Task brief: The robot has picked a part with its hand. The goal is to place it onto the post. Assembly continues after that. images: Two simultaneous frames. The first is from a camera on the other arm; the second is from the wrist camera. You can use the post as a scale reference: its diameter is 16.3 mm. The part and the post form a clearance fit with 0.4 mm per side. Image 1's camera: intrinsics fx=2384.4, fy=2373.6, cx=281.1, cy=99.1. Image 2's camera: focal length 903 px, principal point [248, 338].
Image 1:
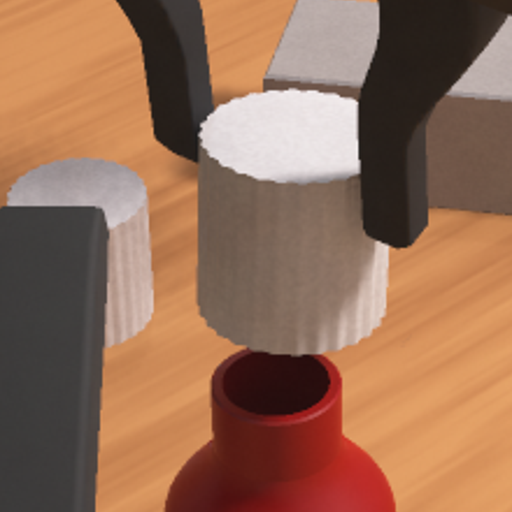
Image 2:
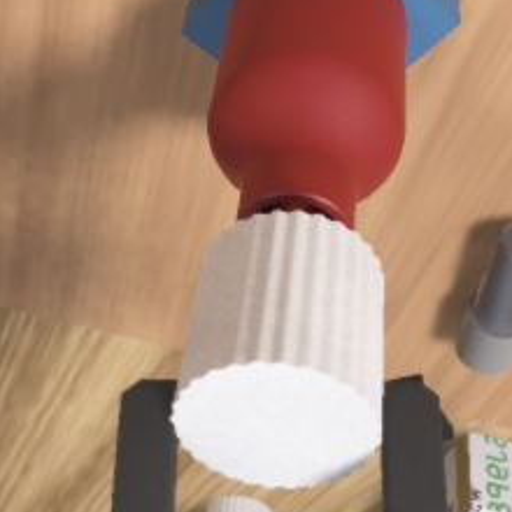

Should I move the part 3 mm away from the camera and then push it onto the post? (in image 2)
Not yet. Swing the part's rear end 4.7° away from the camera, pivoting on its leading end. Then make that move, and guide it straight on.
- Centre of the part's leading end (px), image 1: [291, 302]
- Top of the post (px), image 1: [276, 381]
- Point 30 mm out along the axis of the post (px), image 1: [270, 179]
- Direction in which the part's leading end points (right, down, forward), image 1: [-0.03, 0.88, 0.47]
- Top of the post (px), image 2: [293, 237]
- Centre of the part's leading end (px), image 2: [291, 280]
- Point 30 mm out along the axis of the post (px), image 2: [272, 424]
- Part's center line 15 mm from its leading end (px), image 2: [281, 371]
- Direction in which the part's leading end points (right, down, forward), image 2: [0.11, -0.74, 0.66]
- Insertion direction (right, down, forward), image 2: [0.11, -0.79, 0.60]
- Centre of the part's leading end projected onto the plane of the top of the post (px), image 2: [298, 221]
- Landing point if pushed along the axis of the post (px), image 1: [293, 370]
